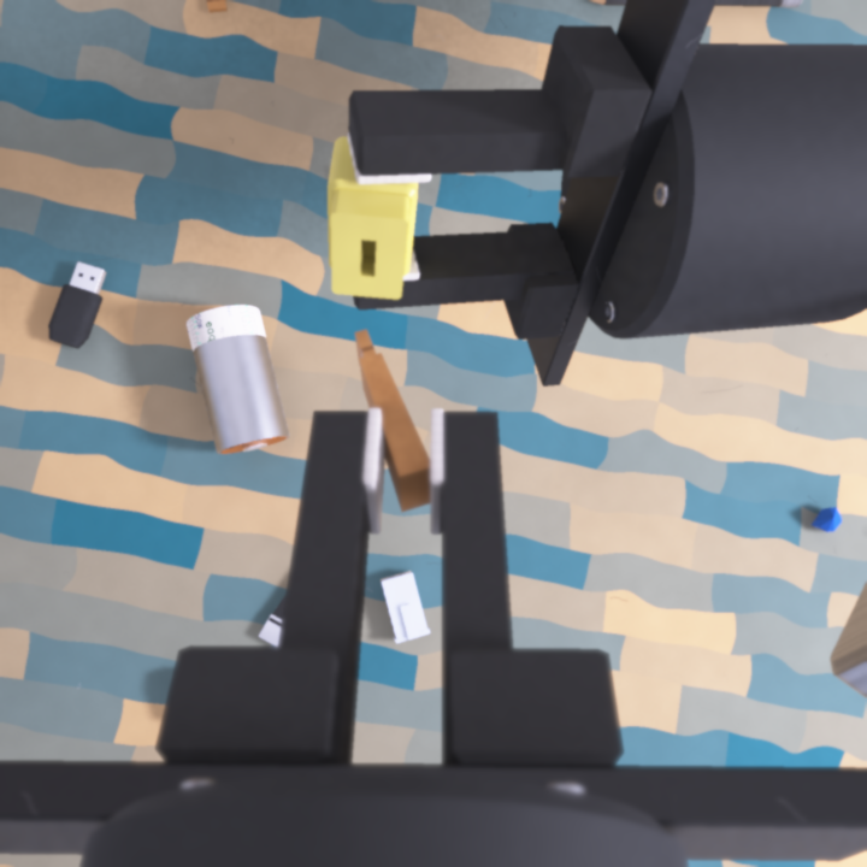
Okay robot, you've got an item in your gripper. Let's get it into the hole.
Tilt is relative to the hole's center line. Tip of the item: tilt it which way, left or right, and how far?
20° to the right

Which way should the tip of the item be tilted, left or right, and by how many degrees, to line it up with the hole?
Right, 20 degrees

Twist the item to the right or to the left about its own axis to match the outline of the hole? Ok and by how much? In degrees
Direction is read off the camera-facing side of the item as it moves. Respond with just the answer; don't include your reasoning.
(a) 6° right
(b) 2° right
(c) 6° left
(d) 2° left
a

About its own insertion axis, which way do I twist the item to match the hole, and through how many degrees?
Clockwise, through 6 degrees.

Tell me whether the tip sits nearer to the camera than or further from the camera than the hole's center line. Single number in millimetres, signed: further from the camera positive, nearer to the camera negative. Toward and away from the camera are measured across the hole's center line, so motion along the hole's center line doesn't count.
-1.7

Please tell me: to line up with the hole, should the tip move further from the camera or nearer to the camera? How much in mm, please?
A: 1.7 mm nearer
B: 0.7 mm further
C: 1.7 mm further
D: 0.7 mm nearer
C

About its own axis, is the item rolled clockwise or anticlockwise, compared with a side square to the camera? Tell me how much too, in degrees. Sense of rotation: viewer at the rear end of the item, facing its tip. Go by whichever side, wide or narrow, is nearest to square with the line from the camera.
clockwise, 9°
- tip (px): (362, 345)
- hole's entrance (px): (368, 258)
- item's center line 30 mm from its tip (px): (412, 479)
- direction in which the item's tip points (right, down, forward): [-0.33, -0.80, 0.50]
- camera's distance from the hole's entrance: 15.4 cm
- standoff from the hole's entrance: 25.4 mm
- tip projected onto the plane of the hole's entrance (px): (371, 252)
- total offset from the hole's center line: 1.8 mm
